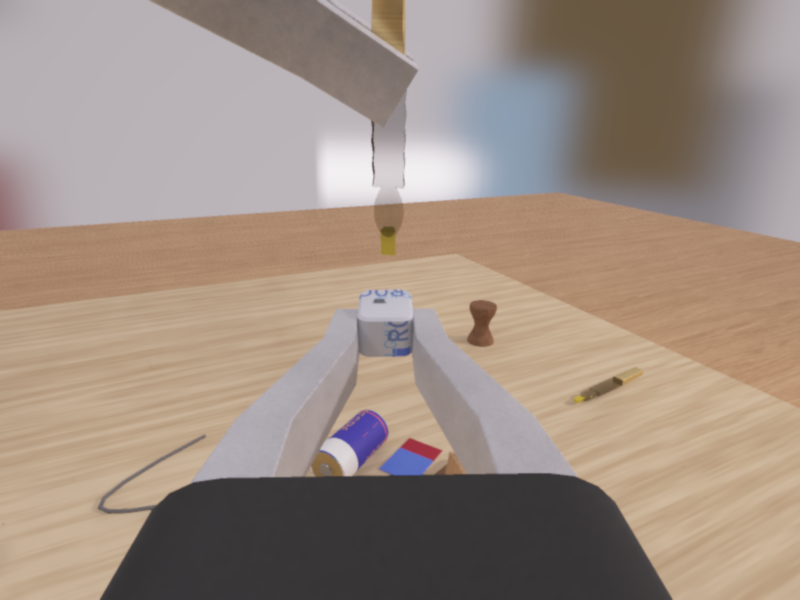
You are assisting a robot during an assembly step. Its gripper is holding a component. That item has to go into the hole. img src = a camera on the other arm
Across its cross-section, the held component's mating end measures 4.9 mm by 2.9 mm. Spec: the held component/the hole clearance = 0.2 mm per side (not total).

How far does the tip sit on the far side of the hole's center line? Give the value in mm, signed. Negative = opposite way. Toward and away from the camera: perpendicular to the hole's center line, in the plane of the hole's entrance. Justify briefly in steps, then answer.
Tip at (388, 253), hole at (378, 300)
Gap along the axis ≈ 20.1 mm
Pushed straight in, it lands at (388, 304)
Its miss has a component of 3.4 px nearer to the camera
Scale that way ≈ 1.39 px/mm
Offset = 3.4 / 1.39 = 2.4 mm
Answer: -2.4
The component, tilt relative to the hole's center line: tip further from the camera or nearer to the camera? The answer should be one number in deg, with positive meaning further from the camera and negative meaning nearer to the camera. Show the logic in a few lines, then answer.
Tip at (388, 253)
50 mm back along its center line: (388, 98)
If it were straight, that would be at (388, 96)
The difference has a component of 1.9 px nearer to the camera
At about 0.53 px/mm, that's 1.9 / 0.53 = 3.6 mm
Its rear end leans asin(3.6 / 50) = 4° that way, so its tip points further from the camera
Answer: 4
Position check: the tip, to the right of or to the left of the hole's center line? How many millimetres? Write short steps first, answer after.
Tip at (388, 253), hole at (378, 300)
Gap along the axis ≈ 20.1 mm
Pushed straight in, it lands at (388, 304)
Its miss has a component of 9.9 px to the right
Scale that way ≈ 2.76 px/mm
Offset = 9.9 / 2.76 = 3.6 mm
Answer: 3.6 mm right
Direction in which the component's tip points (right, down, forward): [-0.01, 0.83, 0.56]
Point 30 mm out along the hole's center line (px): (377, 223)
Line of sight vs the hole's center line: 60 deg
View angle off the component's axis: 61 deg
